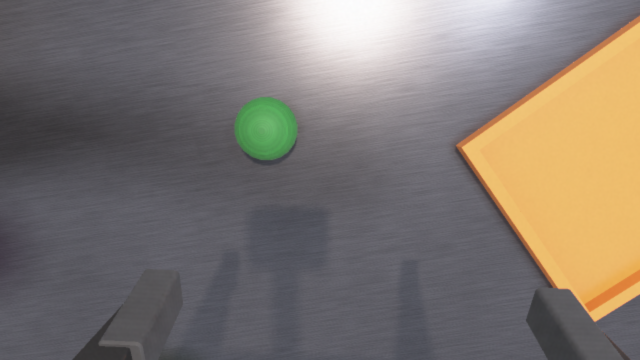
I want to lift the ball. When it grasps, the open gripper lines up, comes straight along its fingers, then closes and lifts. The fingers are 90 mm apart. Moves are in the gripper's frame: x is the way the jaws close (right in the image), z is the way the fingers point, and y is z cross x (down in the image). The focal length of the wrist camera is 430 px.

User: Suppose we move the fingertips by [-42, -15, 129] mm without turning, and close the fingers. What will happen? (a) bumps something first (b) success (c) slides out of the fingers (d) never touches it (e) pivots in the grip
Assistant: c

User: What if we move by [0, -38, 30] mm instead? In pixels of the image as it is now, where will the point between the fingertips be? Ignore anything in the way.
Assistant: [360, 118]

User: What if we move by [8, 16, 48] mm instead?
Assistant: [366, 244]

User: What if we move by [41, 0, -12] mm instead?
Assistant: [533, 338]

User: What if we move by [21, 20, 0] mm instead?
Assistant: [427, 357]
